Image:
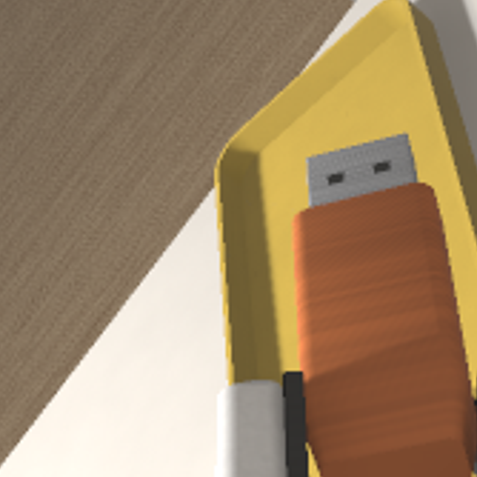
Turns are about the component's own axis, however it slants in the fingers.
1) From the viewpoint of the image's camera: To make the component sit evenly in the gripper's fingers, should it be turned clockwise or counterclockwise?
clockwise
